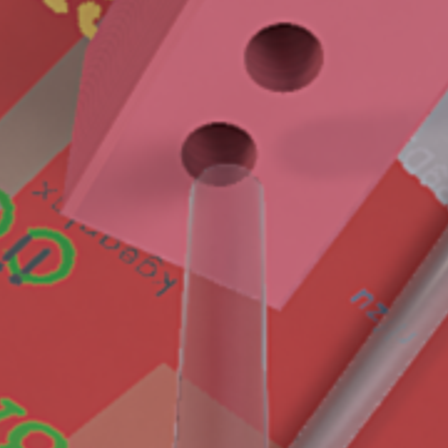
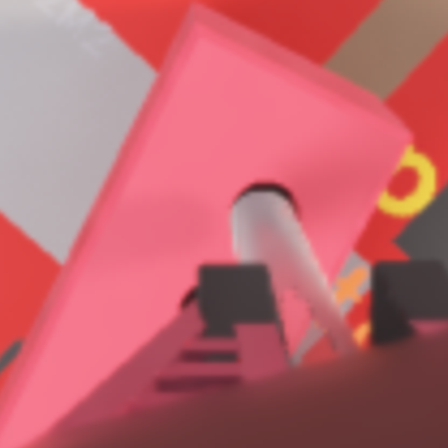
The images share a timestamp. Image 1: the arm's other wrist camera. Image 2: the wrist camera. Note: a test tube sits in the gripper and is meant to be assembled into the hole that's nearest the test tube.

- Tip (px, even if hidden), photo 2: [260, 222]
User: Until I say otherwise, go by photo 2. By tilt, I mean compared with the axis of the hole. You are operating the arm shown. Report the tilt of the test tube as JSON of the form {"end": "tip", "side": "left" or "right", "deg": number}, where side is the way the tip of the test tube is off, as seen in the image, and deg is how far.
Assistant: {"end": "tip", "side": "left", "deg": 2}
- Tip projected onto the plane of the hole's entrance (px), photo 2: [258, 211]
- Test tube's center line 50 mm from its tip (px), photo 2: [300, 326]
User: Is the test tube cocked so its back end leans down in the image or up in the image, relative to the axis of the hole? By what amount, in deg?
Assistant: 0°
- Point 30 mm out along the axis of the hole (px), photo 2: [277, 266]
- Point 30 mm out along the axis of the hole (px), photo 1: [222, 318]
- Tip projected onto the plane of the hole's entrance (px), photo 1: [226, 158]
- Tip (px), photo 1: [227, 191]
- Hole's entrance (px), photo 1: [219, 154]
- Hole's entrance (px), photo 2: [264, 215]
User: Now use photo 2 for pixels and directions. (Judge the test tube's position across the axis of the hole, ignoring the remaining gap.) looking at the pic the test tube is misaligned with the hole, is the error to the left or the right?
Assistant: to the left
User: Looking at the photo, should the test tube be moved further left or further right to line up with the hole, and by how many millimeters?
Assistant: Further right, 1 mm
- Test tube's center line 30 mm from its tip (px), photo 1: [222, 369]
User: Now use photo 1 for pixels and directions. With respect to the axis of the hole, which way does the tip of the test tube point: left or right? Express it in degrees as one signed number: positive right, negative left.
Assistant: 2
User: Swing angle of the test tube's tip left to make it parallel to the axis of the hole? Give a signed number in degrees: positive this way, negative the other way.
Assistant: 2
